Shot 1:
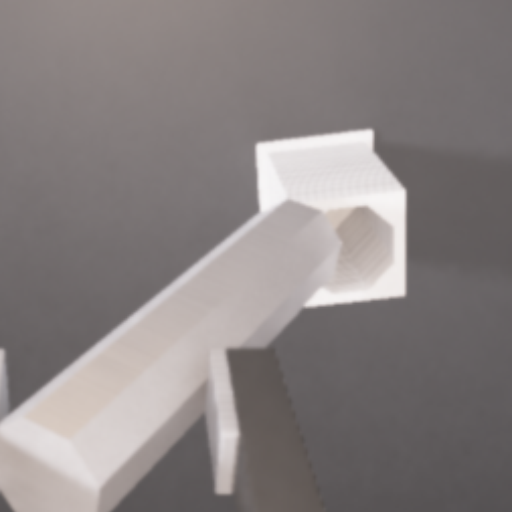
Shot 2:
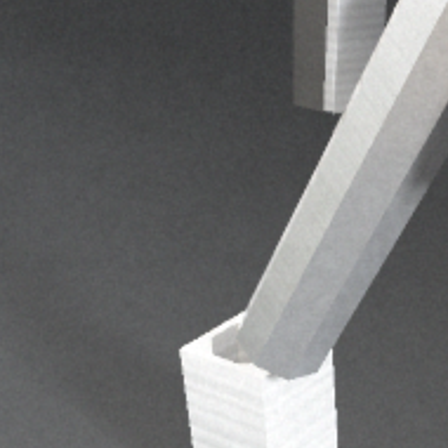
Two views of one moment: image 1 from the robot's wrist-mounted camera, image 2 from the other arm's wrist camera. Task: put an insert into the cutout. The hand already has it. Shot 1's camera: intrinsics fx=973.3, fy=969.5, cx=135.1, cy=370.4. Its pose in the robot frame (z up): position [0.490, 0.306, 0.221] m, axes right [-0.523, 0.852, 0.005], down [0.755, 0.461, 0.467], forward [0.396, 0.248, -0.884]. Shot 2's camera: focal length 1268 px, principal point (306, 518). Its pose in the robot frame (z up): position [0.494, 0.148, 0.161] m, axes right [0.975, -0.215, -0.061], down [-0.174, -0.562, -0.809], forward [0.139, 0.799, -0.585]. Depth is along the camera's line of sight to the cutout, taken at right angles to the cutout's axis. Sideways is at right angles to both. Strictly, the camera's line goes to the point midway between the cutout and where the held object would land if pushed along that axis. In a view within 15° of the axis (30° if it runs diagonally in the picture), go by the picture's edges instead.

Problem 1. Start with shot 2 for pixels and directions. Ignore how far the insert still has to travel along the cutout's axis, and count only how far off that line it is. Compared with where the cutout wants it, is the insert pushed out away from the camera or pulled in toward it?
Pulled in
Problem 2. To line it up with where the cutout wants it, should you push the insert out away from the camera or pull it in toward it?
Push out
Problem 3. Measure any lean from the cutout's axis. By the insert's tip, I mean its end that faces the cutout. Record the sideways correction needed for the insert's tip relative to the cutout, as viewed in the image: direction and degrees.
Right, 23°
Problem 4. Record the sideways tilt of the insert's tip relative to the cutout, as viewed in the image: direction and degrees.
Left, 23°
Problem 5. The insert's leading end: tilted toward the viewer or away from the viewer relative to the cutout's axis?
Away
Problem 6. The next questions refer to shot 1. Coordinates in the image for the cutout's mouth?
(348, 250)
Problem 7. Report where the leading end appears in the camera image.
(295, 244)
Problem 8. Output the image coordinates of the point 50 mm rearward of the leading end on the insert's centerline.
(168, 361)
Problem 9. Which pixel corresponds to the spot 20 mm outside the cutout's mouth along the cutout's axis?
(370, 290)
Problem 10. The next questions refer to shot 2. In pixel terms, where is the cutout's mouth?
(255, 341)
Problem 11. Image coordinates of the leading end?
(280, 342)
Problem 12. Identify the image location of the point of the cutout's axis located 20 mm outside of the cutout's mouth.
(247, 250)
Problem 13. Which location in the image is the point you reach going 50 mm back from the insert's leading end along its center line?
(384, 153)
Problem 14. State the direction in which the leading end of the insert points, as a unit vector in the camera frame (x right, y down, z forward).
[-0.36, 0.52, 0.78]
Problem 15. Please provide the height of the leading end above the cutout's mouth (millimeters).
5.0 mm
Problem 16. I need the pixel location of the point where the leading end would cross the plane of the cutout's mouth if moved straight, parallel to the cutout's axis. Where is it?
(282, 365)
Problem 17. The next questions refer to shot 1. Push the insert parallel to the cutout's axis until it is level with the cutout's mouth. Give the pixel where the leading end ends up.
(291, 235)
